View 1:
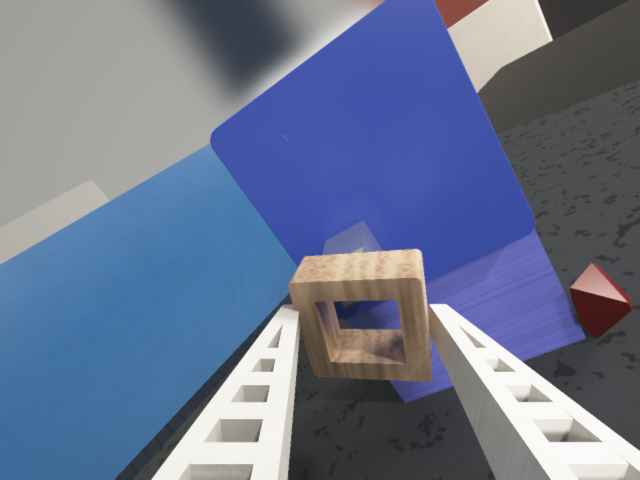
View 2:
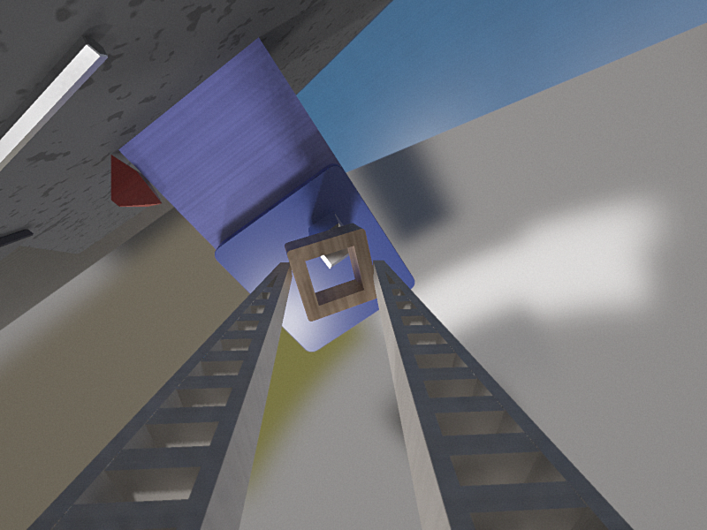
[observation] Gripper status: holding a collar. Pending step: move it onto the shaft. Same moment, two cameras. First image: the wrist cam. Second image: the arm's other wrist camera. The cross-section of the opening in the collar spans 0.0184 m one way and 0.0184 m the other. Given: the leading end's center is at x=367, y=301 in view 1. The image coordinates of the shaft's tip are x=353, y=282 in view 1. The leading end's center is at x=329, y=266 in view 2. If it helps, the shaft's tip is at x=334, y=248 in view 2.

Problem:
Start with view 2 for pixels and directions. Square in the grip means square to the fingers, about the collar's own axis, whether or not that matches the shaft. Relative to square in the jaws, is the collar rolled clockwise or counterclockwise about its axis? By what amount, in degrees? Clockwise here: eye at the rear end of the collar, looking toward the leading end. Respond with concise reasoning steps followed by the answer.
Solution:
Across its leading end, its midline runs from x=294, y=277 to x=362, y=255
Square in the fingers, that would run from x=292, y=270 to x=362, y=262
So it's rolled about 13° counterclockwise
=> 13° counterclockwise

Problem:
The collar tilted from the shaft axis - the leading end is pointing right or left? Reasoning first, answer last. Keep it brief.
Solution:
Leading end at x=329, y=266
10 mm back along its center line: x=334, y=274
If it were straight, that would be at x=331, y=277
The difference has a component of 4.0 px right
At about 2.67 px/mm, that's 4.0 / 2.67 = 1.5 mm
Its rear end leans asin(1.5 / 10) = 9° that way, so its leading end points left
=> Left

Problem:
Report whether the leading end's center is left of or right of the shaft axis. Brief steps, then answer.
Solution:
Leading end at x=329, y=266, shaft at x=334, y=248
Gap along the axis ≈ 13.6 mm
Pushed straight on, it lands at x=326, y=253
Its miss has a component of 9.7 px left
Scale that way ≈ 2.24 px/mm
Offset = 9.7 / 2.24 = 4.3 mm
=> Left

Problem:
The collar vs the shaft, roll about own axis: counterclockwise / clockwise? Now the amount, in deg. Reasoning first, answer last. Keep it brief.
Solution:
Across its leading end, its midline runs from x=294, y=277 to x=362, y=255
Matched to the shaft, that would run from x=300, y=288 to x=357, y=244
So it's rolled about 21° clockwise
=> 21° clockwise

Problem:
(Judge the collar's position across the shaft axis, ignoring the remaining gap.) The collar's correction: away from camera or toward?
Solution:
Toward the camera.

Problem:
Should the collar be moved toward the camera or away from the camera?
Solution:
toward the camera

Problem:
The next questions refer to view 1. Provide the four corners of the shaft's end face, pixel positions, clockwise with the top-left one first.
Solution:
x=326, y=276, x=360, y=258, x=380, y=289, x=347, y=305

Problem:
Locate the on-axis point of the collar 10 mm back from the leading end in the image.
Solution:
x=362, y=327

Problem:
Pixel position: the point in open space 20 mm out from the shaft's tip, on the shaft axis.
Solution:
x=351, y=323

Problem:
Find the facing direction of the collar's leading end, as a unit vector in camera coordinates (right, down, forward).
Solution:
[0.25, -0.47, 0.85]

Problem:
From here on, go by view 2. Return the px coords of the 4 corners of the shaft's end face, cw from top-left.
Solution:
x=316, y=245, x=338, y=230, x=352, y=250, x=331, y=264

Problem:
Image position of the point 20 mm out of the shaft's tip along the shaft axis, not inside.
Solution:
x=340, y=266

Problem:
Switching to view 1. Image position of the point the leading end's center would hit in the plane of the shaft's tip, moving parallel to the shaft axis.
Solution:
x=367, y=275

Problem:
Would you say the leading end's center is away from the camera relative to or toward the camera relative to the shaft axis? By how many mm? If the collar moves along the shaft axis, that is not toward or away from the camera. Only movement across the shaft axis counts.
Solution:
2.4 mm toward

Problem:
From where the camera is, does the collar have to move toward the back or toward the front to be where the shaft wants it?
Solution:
back
